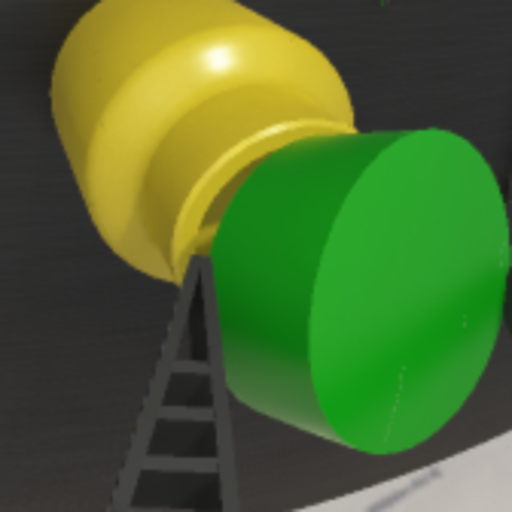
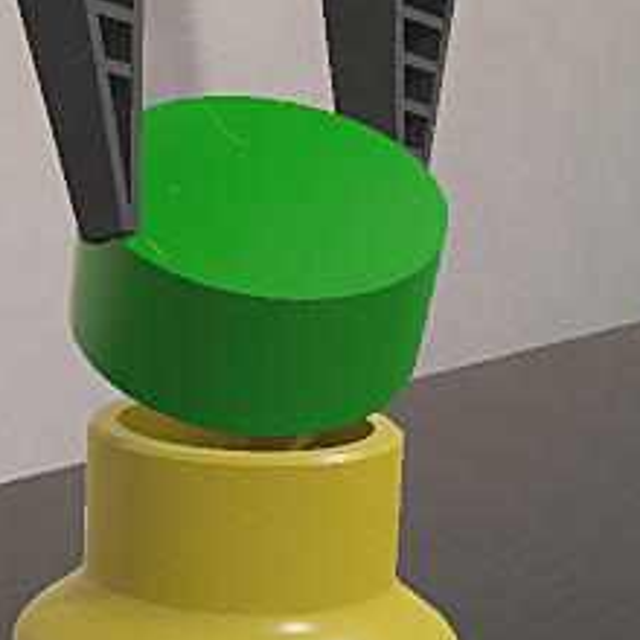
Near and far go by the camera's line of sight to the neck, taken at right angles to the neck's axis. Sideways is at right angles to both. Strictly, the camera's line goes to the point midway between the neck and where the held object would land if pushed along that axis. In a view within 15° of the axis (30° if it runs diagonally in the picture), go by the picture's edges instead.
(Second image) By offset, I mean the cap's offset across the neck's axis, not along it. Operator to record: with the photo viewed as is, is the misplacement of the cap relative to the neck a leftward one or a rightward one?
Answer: Leftward
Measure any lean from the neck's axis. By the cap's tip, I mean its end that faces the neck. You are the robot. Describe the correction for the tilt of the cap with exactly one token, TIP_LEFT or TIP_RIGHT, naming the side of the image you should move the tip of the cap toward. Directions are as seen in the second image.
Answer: TIP_RIGHT
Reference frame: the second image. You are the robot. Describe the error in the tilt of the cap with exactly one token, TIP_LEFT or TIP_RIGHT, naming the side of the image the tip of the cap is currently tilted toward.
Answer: TIP_LEFT
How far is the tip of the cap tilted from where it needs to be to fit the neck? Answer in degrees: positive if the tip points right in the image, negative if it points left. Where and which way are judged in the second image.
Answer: -5.8°
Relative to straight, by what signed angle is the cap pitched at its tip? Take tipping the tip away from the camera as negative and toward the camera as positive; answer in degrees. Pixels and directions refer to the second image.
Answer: -26.5°
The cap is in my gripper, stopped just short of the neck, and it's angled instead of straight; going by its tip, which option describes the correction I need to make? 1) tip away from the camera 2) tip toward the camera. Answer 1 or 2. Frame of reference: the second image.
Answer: 2
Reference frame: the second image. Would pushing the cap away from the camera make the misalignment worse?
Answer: Yes
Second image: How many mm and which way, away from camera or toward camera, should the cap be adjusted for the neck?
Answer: 1.2 mm toward the camera.
